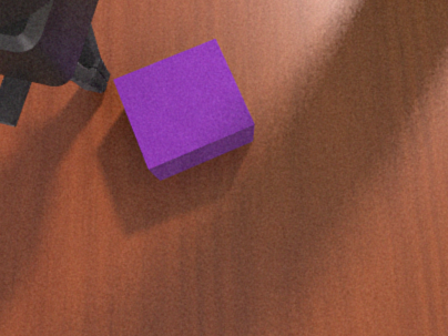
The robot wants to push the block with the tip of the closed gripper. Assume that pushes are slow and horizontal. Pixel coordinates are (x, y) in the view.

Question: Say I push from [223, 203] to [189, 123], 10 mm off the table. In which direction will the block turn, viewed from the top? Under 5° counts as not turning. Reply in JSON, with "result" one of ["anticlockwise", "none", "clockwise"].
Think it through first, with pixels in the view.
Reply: In the view, it goes mostly up.
The center of mass is at [186, 112]. Projected to the push's height, it's at [188, 116].
The push's line passes through the center of mass.
Pushing up, through the center of mass, slides it with almost no turn.
Answer: {"result": "none"}
